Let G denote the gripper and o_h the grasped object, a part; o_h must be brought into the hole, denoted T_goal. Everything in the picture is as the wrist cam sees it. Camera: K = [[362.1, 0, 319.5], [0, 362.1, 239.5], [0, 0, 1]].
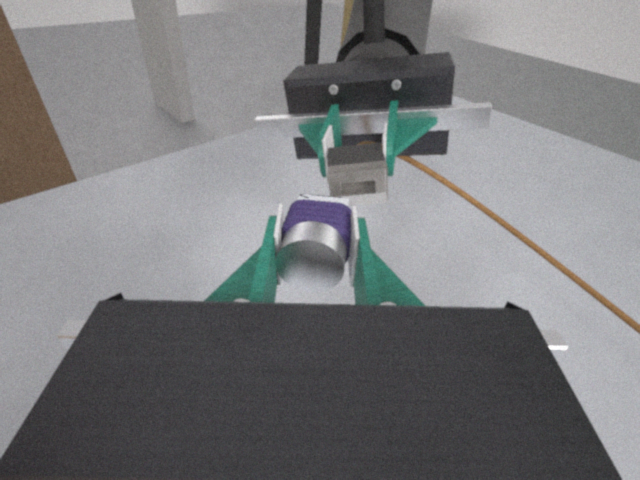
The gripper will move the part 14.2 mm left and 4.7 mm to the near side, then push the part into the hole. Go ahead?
Not yet. That move goes the wrong way. Tilt the part's tail end 5 deg right and 4 deg to the far side, pivoting on its tip. Turn it 9 deg counterclockwise, as seen from its tail end. Move the part 14.2 mm right and 4.7 mm to the near side. Then guide it straight in.

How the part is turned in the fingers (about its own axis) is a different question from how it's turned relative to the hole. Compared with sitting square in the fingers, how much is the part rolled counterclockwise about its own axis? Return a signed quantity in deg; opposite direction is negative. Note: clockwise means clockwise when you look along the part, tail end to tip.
-1

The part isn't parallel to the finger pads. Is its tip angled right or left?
right

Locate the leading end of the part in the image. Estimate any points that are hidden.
(325, 201)

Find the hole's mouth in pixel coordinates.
(358, 188)

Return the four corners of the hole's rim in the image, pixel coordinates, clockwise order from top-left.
(340, 183), (375, 180), (376, 193), (341, 196)

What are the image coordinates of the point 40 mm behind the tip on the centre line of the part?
(312, 256)

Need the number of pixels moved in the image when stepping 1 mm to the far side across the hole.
2.1

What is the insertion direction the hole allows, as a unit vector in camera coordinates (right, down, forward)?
[0.03, -0.61, 0.79]

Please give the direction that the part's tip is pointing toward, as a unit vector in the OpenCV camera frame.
[0.12, -0.56, 0.82]

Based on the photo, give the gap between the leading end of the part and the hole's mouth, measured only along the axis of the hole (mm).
1.2 mm

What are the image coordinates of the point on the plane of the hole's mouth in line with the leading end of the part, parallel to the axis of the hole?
(325, 199)
